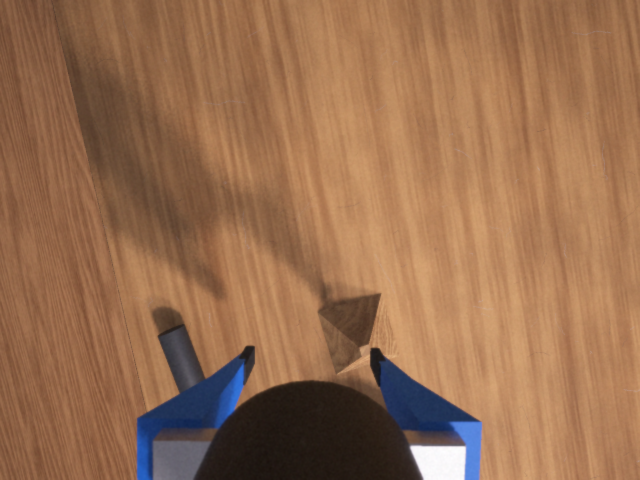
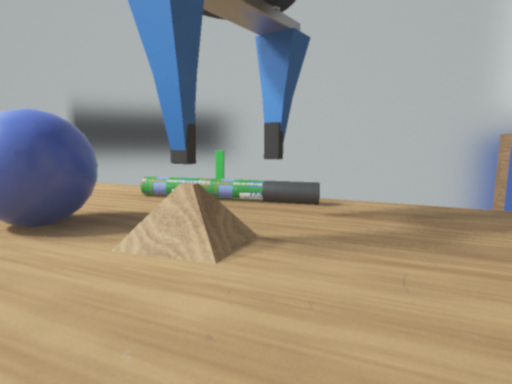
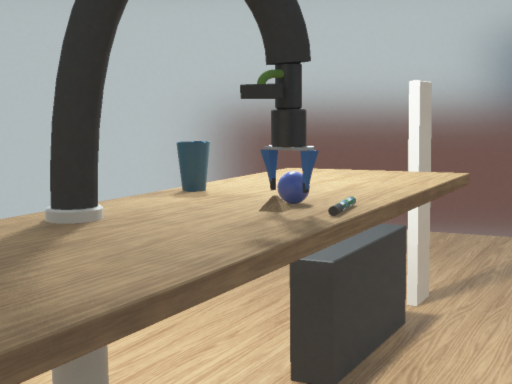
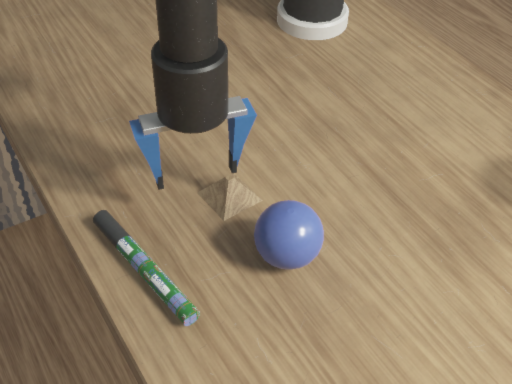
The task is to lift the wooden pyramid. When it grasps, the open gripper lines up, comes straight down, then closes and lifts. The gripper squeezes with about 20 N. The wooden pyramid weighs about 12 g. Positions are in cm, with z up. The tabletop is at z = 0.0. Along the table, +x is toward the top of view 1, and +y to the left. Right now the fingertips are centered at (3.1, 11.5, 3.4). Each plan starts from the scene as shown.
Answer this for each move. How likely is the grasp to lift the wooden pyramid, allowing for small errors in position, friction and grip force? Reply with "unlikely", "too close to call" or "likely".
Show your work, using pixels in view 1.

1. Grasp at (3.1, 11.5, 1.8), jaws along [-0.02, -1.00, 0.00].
Open fingertips: (260, 342) and (364, 344)
Their height above the table: 1.8 cm
Way in: a finger hits the wooden pyramid at (367, 344).
Answer: unlikely

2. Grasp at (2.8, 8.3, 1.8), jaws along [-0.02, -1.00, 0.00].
Open fingertips: (313, 347) and (416, 349)
Their height above the table: 1.8 cm
Way in: clear.
The fingers overlap it by 0.7 cm from their tips.
They meet a corner or a slope.
That's too steep for friction to hold.
Answer: unlikely
